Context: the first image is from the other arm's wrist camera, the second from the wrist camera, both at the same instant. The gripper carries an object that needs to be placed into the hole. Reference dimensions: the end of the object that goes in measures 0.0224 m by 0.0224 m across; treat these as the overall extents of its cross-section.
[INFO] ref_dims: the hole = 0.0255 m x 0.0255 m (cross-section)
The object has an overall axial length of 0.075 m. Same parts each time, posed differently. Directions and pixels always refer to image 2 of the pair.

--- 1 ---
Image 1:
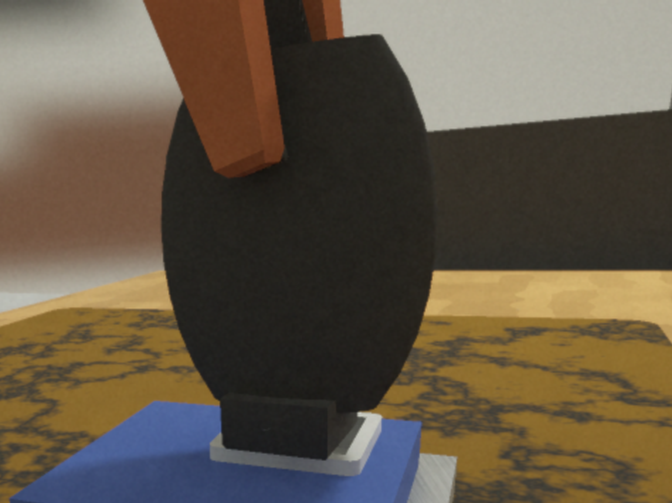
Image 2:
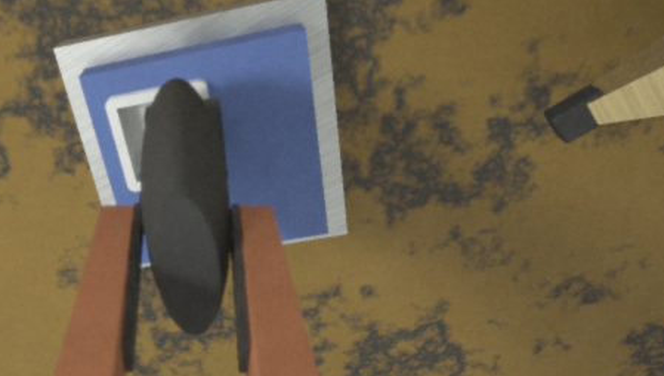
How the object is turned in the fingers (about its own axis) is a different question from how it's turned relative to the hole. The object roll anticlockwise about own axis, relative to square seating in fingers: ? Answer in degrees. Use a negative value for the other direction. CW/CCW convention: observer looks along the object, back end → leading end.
7
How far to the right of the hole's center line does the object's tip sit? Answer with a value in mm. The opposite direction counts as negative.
7
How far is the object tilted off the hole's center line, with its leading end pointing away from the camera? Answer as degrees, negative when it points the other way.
-1
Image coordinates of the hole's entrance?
(165, 139)
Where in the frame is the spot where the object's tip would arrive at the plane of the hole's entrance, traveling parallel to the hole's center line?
(187, 134)

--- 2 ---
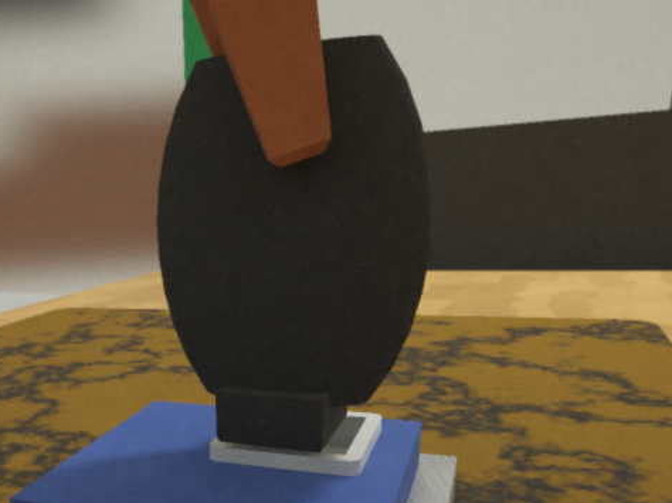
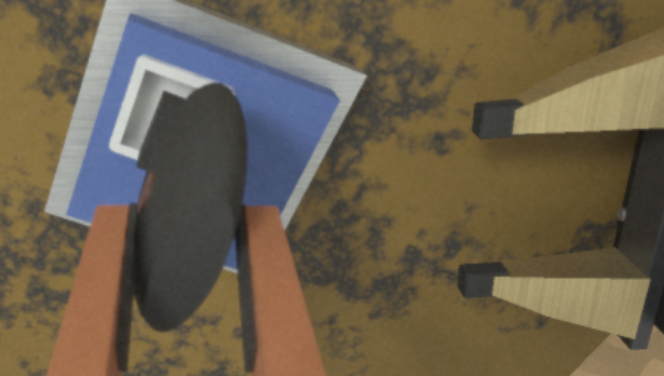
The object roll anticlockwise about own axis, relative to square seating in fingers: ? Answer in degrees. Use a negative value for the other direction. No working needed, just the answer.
-22
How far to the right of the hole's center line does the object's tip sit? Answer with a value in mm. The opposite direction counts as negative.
4
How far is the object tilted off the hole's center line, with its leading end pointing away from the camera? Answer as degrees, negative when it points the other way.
0
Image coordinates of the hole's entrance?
(171, 121)
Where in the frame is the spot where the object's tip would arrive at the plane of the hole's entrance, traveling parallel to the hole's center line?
(184, 132)

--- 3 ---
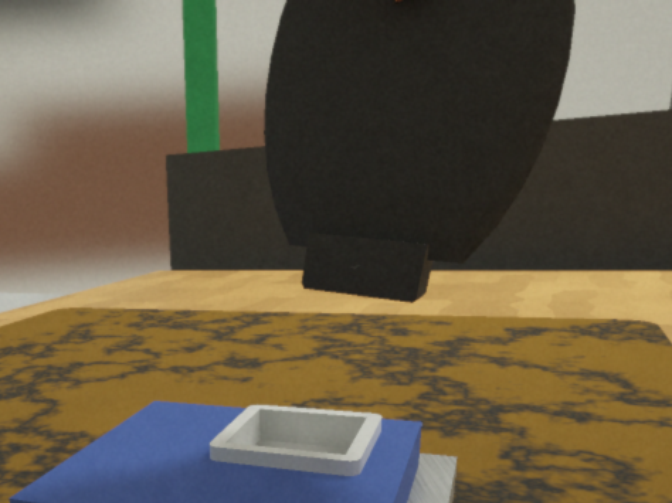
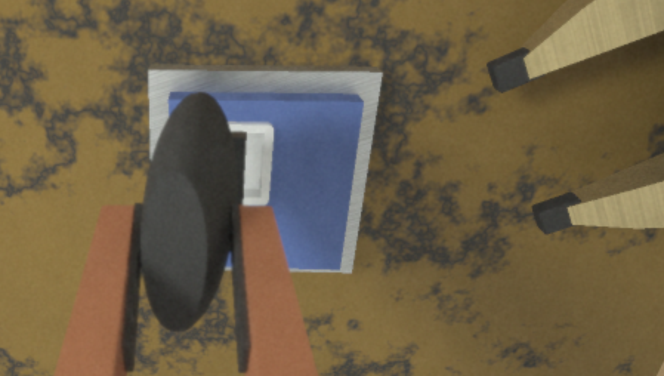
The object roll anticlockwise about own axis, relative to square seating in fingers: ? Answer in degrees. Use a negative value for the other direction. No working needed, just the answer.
-1
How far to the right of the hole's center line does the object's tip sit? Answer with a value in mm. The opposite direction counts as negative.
-6
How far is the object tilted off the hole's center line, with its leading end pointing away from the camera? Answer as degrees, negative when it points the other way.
8
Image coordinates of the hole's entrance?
(228, 165)
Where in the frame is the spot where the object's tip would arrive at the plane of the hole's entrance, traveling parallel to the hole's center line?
(210, 134)
